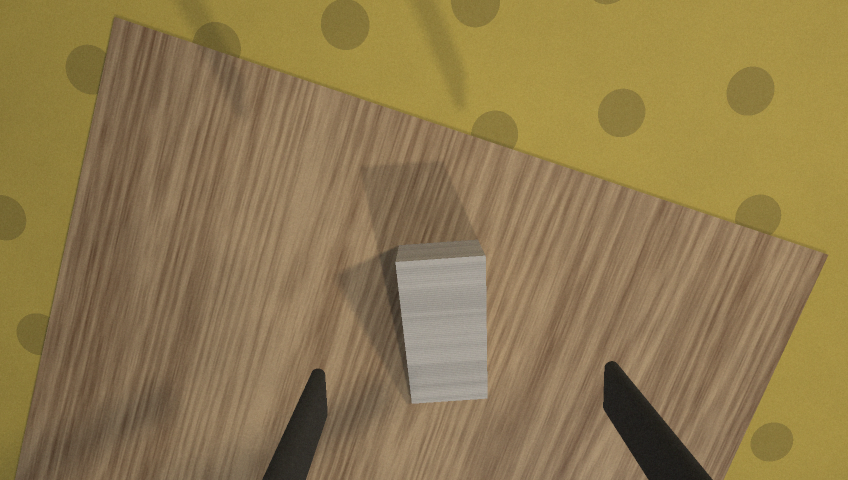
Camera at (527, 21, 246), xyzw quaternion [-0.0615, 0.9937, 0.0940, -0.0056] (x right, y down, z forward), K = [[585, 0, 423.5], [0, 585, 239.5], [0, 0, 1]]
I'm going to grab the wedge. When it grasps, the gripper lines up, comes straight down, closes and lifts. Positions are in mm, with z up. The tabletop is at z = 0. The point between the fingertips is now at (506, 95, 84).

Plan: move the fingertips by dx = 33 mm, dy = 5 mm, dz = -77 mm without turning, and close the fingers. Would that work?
No.
